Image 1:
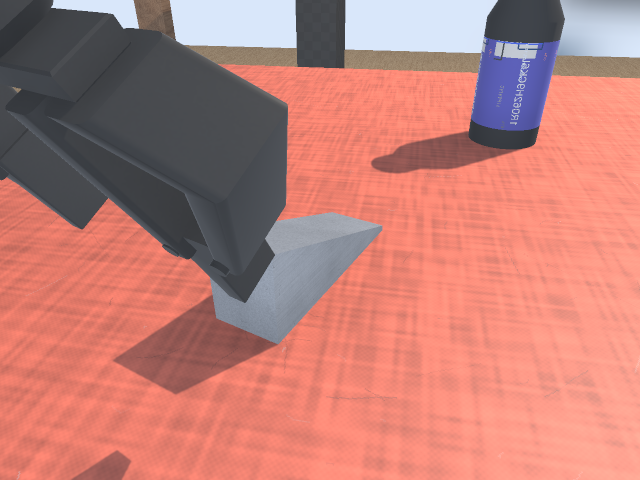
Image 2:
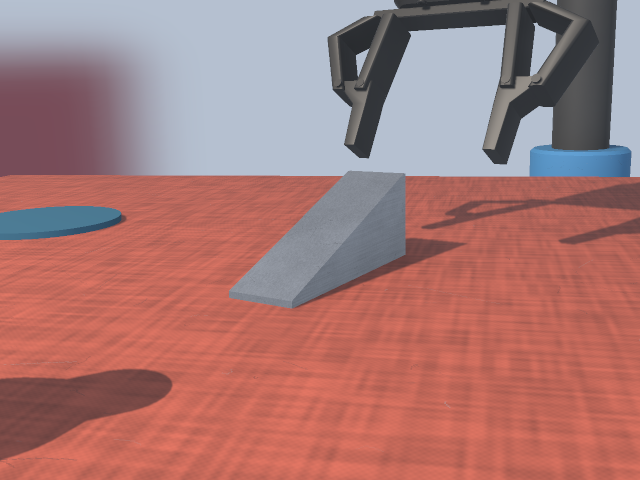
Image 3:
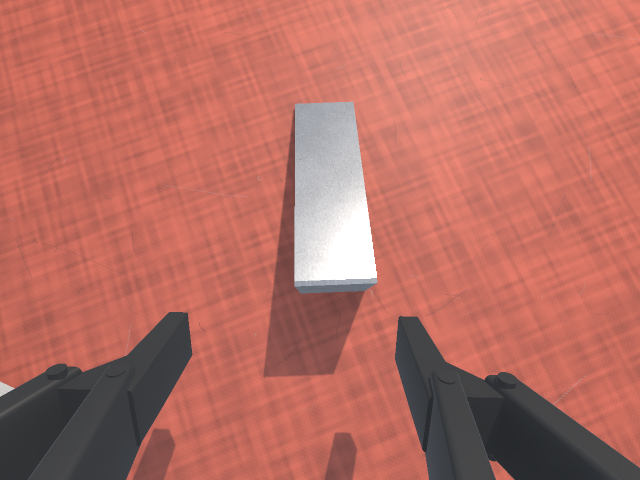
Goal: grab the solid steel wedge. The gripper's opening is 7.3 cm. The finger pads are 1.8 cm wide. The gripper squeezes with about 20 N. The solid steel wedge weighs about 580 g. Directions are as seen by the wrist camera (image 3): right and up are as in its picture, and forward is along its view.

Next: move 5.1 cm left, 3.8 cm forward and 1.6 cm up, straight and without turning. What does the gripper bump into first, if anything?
The solid steel wedge

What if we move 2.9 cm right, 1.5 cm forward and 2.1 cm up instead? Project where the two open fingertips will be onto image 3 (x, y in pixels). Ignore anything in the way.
(275, 272) and (461, 275)
